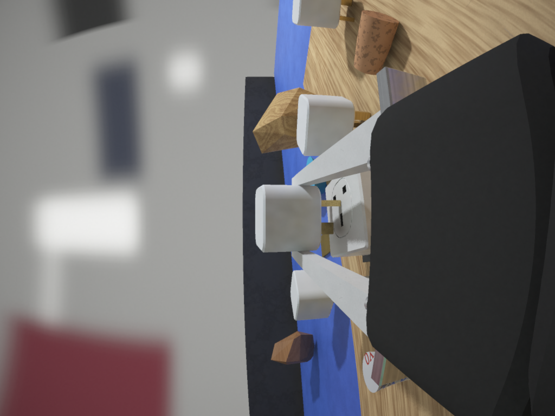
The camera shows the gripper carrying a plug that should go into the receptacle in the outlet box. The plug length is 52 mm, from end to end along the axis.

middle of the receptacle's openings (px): (340, 208)
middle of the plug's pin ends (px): (332, 217)
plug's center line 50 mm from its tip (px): (261, 217)
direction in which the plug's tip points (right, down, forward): [0.98, 0.00, 0.19]
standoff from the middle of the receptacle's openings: 2 mm
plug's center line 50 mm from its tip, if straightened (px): (260, 219)
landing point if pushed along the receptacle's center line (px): (335, 217)
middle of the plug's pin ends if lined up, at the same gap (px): (338, 208)
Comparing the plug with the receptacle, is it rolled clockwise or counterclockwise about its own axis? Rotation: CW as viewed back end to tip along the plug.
clockwise
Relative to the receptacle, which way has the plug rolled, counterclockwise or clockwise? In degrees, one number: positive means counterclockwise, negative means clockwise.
-14
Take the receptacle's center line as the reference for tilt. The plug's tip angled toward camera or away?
away
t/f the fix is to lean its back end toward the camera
false
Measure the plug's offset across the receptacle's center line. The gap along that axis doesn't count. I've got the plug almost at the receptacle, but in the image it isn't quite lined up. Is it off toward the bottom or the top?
bottom
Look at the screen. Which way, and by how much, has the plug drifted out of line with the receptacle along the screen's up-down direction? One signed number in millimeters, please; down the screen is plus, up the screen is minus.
+6 mm
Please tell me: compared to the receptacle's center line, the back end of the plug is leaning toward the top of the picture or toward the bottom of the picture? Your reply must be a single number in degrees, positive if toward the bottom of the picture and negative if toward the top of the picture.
-1
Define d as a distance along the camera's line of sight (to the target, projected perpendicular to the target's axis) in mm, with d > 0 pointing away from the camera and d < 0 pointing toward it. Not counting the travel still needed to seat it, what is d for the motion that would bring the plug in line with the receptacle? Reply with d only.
-12
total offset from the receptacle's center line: 13 mm
